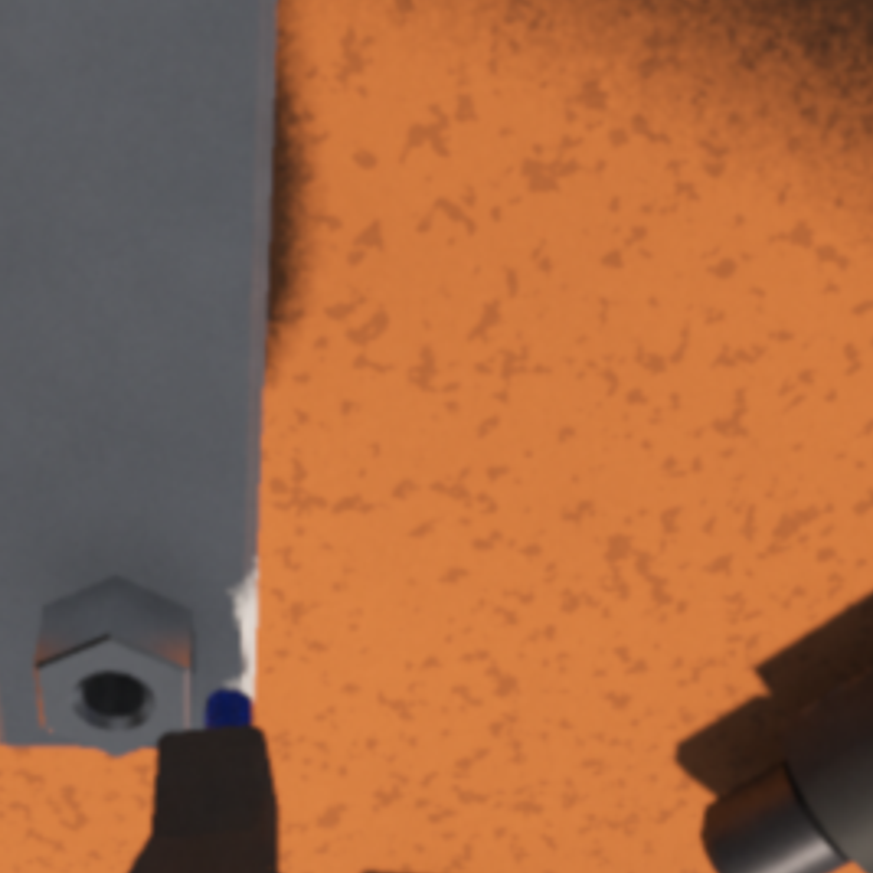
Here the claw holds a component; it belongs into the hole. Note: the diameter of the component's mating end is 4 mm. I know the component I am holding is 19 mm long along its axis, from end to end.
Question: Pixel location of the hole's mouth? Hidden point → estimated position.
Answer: (113, 701)
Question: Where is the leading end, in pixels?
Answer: (229, 703)
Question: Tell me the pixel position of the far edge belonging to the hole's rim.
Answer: (112, 724)
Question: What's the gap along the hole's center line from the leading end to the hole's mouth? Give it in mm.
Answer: 1.1 mm
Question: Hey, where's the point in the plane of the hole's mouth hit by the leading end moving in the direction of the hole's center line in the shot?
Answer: (229, 694)
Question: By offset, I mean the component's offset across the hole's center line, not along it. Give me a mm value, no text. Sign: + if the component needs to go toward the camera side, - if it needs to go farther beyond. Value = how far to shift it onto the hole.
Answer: -1.8
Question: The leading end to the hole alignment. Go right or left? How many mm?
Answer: Left, 9.4 mm
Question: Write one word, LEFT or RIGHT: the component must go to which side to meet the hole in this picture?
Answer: LEFT
